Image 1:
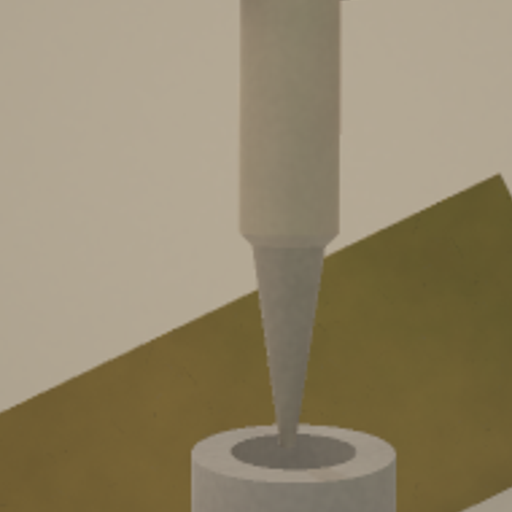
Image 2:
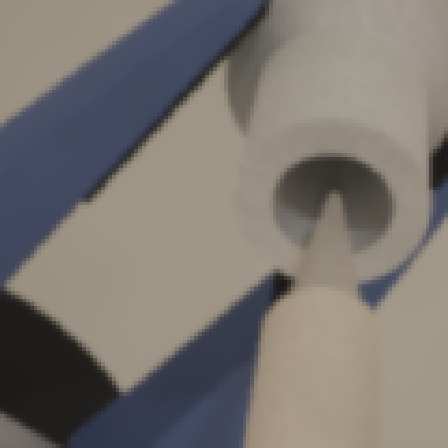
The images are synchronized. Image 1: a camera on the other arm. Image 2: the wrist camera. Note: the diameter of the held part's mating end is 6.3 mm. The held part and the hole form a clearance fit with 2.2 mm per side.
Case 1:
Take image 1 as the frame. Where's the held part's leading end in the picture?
(287, 446)
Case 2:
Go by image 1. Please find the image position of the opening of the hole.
(293, 450)
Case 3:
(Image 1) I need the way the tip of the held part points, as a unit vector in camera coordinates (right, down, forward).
[-0.01, 1.00, -0.01]
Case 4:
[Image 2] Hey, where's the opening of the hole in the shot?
(332, 207)
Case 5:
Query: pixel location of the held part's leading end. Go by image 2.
(334, 199)
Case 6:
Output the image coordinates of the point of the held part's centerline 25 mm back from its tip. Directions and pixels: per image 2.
(316, 399)
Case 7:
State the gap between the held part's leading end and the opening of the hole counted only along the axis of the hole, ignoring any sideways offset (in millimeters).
0.2 mm
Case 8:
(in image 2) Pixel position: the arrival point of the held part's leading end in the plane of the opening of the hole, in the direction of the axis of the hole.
(334, 198)
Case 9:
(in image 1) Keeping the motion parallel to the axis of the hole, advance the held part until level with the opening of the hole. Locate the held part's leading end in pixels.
(287, 447)
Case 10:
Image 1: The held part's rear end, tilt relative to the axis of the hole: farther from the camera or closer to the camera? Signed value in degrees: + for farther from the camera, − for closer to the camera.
0
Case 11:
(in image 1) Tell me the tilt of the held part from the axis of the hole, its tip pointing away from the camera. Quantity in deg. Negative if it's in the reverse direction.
0
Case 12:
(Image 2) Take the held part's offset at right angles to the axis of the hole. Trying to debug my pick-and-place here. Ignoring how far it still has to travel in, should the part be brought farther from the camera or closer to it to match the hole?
Farther
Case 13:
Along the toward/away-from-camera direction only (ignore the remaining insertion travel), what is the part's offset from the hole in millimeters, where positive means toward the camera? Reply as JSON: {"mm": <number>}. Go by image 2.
{"mm": 1.0}
